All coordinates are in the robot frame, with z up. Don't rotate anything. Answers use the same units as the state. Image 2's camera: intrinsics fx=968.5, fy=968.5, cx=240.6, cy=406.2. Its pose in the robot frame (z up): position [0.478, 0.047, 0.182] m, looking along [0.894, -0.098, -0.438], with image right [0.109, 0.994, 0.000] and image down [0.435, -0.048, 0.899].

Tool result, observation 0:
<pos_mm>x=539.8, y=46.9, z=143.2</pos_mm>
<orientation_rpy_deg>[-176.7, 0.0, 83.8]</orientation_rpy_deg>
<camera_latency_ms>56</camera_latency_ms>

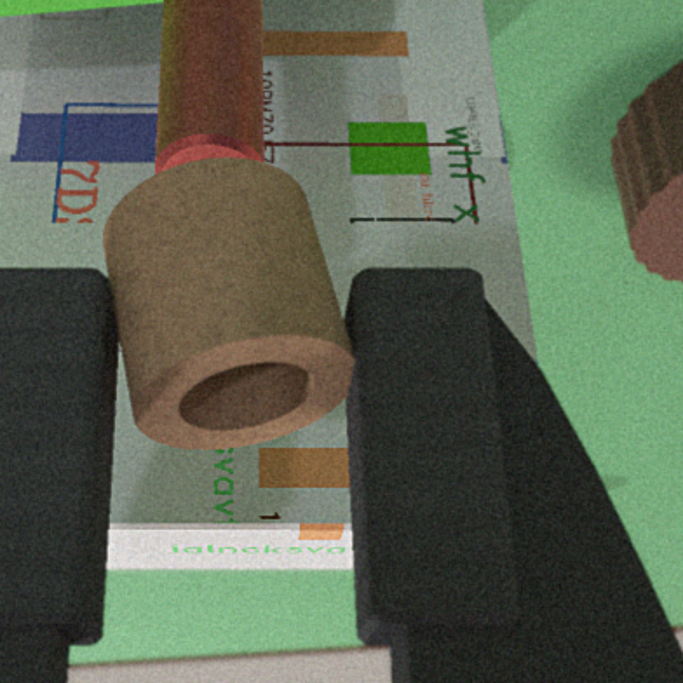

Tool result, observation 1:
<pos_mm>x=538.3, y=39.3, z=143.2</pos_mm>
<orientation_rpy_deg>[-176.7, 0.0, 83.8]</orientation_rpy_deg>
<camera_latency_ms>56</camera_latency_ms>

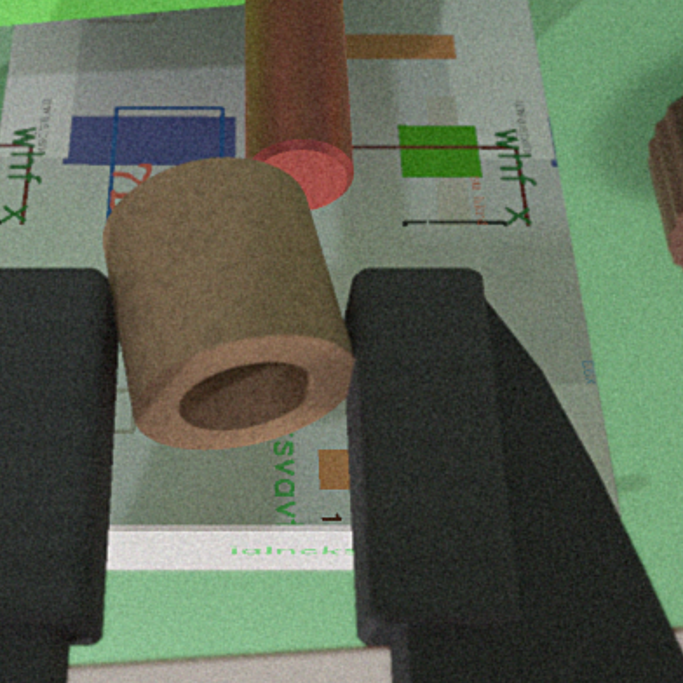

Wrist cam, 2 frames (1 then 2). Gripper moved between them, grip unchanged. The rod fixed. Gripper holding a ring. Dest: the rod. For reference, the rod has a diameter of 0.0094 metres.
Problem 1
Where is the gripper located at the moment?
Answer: x=538.3, y=39.3, z=143.2
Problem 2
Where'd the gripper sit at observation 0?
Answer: x=539.8, y=46.9, z=143.2
